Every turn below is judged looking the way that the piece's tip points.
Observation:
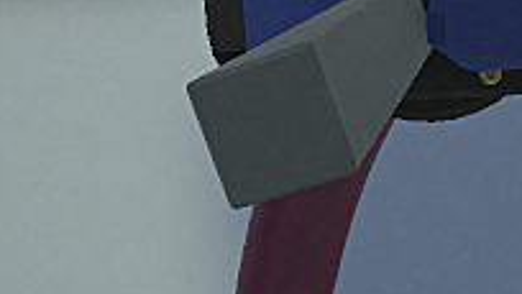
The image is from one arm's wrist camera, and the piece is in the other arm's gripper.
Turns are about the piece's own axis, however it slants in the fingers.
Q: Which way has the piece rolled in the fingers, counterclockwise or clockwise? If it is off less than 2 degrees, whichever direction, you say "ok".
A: clockwise

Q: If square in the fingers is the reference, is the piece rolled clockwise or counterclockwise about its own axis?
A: clockwise
